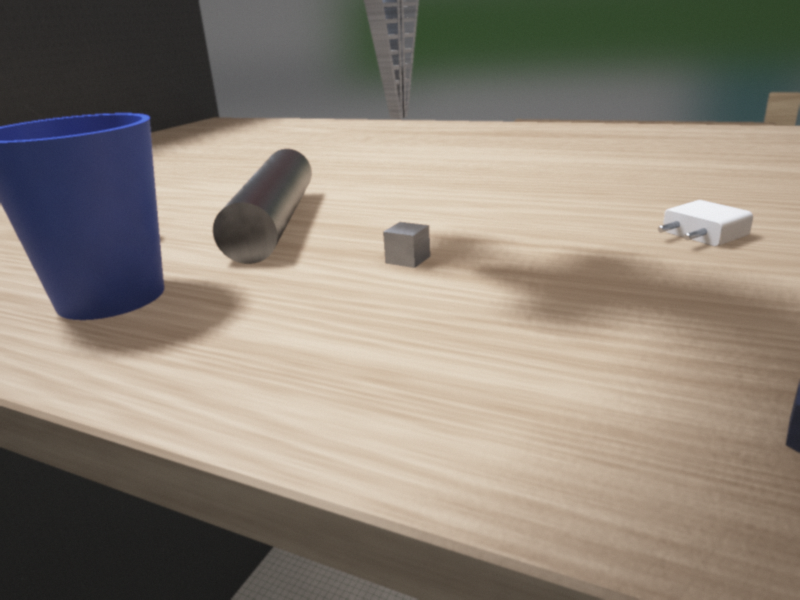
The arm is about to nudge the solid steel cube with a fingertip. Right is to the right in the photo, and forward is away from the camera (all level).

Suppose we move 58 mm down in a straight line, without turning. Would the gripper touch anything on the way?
No.
